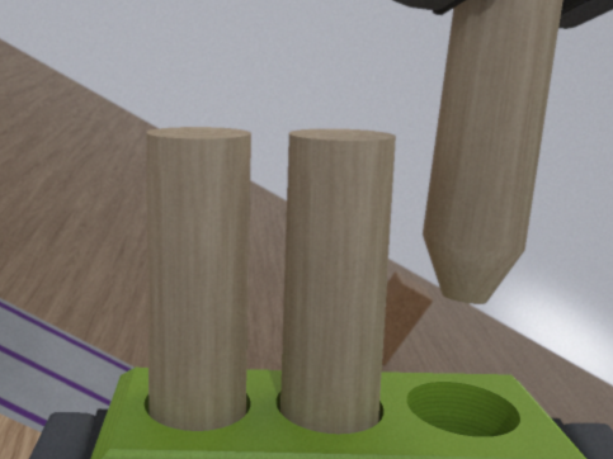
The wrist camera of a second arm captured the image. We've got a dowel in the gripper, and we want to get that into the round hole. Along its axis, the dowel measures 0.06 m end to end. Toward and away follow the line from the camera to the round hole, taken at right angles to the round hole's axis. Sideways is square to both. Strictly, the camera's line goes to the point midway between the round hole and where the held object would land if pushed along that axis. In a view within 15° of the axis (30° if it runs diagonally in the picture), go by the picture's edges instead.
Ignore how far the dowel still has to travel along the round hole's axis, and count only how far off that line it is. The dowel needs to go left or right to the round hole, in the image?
Right

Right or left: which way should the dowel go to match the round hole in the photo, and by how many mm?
Right, 1 mm

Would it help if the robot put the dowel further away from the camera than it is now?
No

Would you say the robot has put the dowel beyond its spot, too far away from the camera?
Yes

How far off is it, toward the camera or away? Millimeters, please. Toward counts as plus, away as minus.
-3 mm

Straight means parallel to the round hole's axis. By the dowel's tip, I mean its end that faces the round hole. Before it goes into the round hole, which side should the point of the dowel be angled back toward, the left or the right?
It should be angled back toward the right.

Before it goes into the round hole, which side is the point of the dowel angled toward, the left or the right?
It's angled toward the left.

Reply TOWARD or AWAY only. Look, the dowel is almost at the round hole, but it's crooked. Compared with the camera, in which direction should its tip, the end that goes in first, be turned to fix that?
AWAY
